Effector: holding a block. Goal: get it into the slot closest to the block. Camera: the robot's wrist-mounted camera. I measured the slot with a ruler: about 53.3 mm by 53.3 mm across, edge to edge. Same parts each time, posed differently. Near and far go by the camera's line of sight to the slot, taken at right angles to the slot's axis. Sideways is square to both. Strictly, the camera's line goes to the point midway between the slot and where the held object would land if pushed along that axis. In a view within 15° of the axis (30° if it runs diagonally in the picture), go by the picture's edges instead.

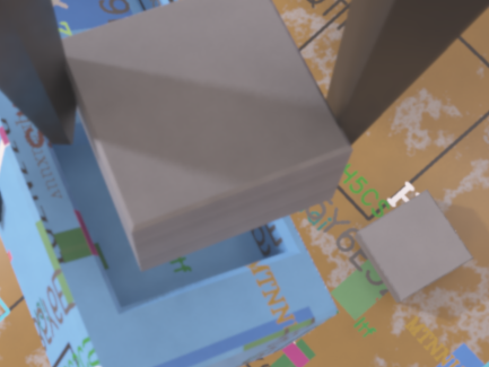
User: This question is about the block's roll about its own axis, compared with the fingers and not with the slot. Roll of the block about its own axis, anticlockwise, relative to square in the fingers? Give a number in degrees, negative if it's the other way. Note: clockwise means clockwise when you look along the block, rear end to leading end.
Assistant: 24

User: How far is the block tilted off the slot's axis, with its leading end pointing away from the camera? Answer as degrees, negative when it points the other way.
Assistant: 15

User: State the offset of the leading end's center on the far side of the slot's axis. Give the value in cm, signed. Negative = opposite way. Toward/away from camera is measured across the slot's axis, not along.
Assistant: 0.31
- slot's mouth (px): (172, 188)

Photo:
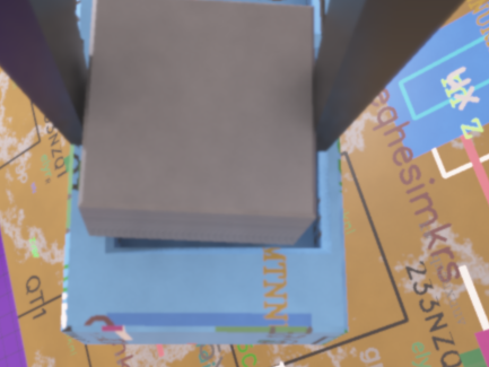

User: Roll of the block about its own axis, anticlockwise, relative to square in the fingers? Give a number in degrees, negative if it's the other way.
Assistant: 0

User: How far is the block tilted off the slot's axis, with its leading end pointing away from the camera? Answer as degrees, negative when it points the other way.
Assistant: 0

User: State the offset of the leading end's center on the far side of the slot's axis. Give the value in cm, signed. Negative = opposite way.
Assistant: -0.08
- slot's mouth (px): (218, 146)

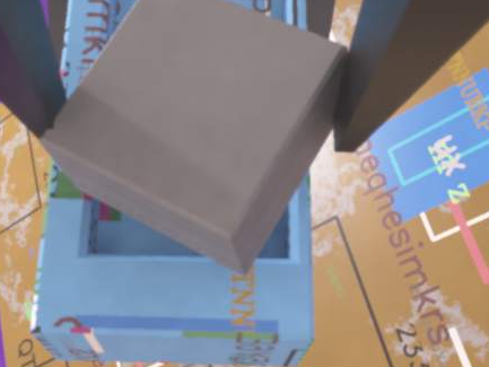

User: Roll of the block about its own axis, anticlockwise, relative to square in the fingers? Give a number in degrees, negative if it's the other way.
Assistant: -30

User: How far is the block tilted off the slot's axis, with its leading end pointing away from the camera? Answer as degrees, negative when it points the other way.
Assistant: 0

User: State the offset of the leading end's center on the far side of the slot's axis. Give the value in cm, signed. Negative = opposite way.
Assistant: -0.22
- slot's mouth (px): (192, 161)

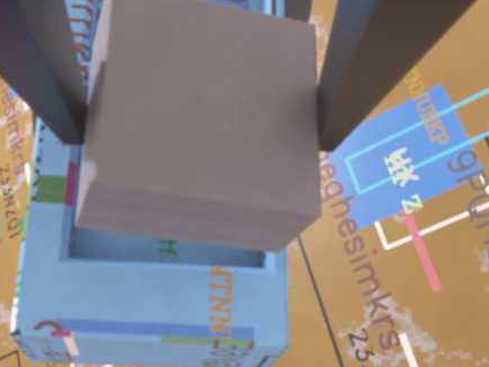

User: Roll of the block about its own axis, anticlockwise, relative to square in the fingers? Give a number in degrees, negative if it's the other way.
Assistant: 0

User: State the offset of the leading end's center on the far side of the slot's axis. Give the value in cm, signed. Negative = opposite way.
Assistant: -0.16
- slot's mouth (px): (172, 170)

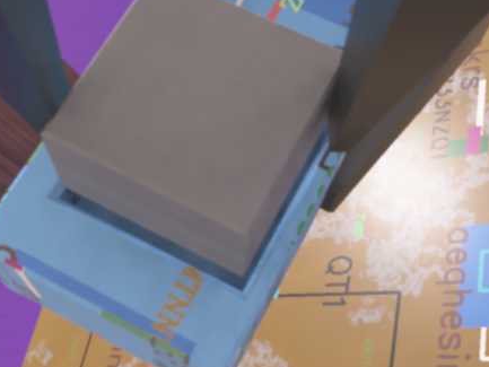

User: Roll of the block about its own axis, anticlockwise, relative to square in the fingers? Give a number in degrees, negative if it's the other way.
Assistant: -27

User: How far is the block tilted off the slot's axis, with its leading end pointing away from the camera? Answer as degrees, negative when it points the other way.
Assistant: 0

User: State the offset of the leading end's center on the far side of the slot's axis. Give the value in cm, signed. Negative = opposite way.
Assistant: 0.03
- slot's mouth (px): (198, 156)

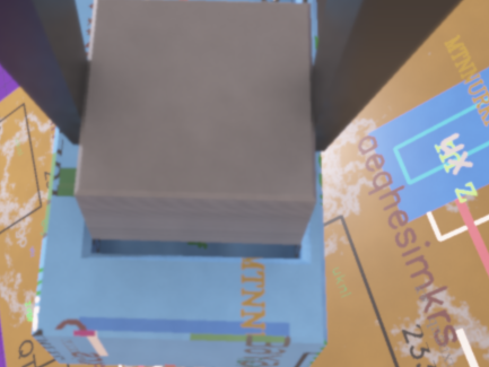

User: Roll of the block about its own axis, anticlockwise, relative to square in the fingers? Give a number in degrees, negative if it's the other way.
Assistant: 0

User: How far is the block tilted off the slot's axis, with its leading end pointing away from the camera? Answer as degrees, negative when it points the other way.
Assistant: 0

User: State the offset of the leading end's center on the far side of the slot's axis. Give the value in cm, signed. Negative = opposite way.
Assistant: 0.00
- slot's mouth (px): (199, 158)

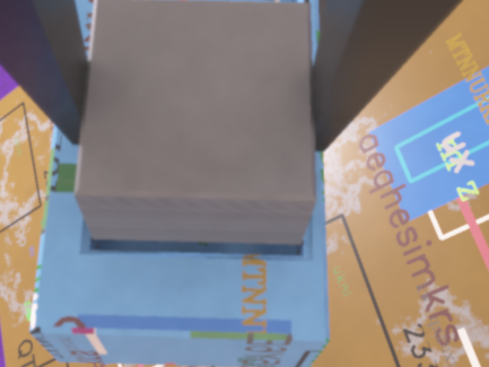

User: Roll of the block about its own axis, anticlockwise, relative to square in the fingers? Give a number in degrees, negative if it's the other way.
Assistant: 0

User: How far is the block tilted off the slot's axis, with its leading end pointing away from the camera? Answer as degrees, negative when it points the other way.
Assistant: 0

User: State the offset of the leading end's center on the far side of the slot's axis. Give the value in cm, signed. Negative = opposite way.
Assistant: 0.00
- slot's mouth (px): (199, 153)

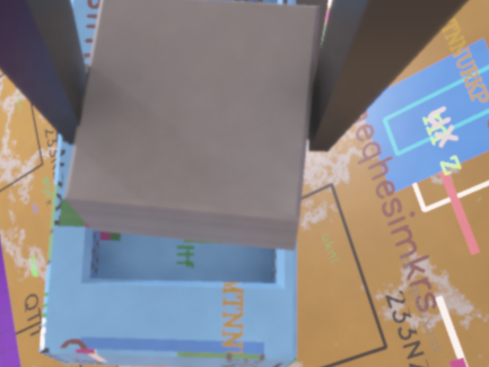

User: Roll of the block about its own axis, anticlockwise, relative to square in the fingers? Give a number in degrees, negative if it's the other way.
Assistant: -6

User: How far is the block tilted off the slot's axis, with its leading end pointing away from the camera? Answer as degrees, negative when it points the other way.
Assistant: 0

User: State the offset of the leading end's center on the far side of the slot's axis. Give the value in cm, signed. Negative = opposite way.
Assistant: 0.28
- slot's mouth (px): (186, 189)
